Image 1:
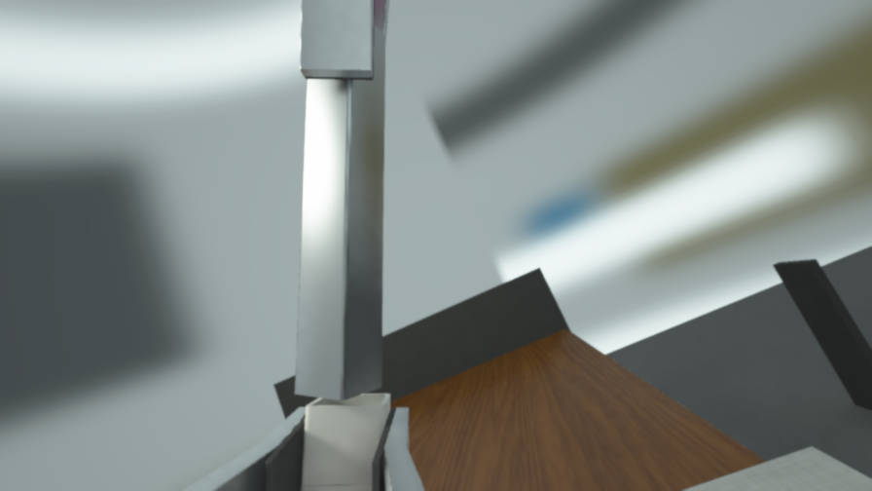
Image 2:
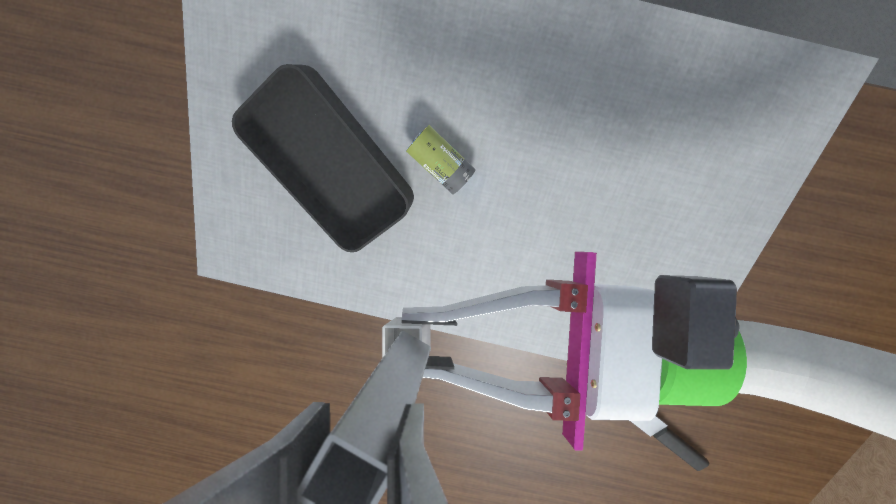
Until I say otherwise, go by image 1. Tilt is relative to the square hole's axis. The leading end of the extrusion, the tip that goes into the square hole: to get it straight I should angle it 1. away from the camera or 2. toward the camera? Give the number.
2

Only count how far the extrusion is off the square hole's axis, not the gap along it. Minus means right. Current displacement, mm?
4.0 mm

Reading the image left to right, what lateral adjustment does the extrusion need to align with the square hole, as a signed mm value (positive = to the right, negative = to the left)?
+4.0 mm

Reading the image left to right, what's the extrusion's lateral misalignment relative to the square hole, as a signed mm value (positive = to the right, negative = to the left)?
-4.0 mm

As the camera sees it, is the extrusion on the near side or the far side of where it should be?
the near side

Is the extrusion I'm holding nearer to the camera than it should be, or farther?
It's nearer than it should be.
